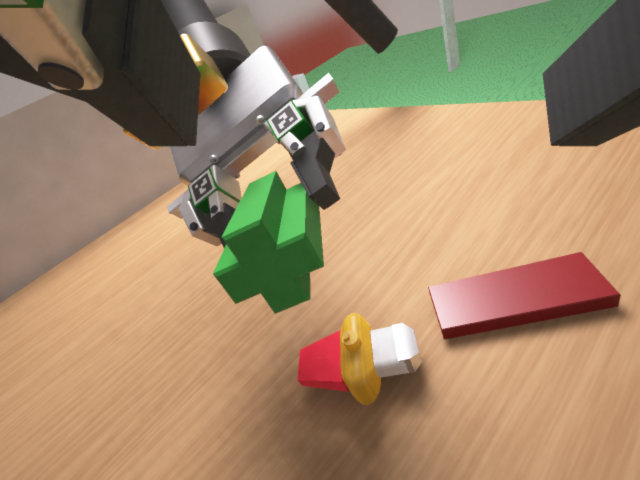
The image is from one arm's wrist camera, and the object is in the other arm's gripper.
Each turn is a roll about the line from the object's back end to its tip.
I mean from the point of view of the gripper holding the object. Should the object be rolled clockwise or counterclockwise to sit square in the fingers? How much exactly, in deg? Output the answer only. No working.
Clockwise, 11°

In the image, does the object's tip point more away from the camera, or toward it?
Toward

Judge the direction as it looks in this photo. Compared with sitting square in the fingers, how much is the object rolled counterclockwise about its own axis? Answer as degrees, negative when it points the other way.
-11

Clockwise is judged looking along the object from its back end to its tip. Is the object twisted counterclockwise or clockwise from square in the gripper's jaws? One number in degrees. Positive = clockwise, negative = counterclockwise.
-11
